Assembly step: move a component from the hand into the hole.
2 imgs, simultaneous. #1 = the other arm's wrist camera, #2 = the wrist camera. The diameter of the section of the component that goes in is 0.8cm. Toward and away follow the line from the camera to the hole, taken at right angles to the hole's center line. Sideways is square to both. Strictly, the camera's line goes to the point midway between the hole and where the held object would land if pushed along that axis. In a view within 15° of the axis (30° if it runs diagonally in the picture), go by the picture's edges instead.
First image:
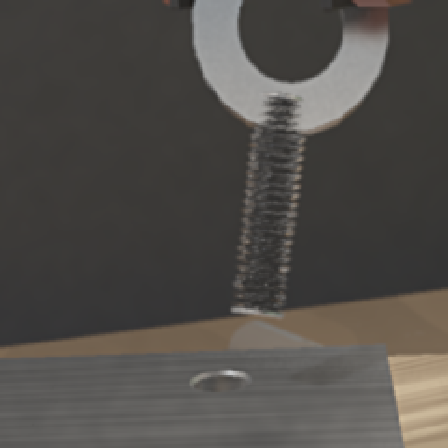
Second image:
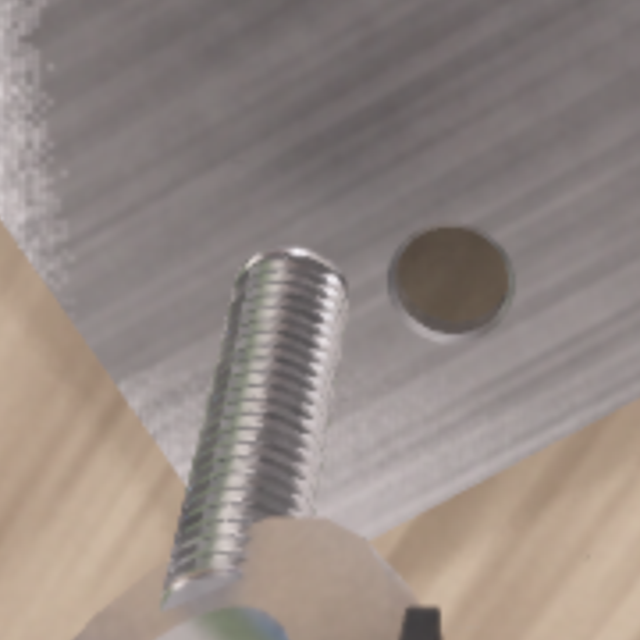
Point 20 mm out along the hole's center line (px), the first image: (211, 251)
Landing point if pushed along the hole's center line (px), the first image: (261, 397)
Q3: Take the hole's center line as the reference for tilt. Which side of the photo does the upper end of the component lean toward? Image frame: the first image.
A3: The right.
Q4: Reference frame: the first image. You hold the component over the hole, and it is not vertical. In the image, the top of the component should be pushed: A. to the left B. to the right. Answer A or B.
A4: A
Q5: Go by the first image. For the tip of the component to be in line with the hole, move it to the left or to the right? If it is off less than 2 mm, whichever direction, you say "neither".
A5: Left
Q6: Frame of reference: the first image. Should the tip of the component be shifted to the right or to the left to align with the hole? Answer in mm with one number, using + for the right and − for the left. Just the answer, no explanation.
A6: -6
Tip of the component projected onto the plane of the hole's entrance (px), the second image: (320, 235)
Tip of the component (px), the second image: (292, 288)
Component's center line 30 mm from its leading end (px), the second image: (226, 621)
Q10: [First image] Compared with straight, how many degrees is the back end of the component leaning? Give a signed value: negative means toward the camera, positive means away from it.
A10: +18°
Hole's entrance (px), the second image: (451, 283)
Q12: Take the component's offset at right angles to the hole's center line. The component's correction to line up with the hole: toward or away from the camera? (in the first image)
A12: Away
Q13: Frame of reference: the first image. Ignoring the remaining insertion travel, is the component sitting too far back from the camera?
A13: No.
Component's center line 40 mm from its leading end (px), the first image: (292, 21)
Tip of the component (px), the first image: (257, 314)
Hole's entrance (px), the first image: (220, 381)
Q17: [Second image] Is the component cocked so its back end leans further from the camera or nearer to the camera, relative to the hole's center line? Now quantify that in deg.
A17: Further, 19°
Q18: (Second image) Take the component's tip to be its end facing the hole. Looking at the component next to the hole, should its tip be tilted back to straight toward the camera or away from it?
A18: Its tip should be tilted back away from the camera.
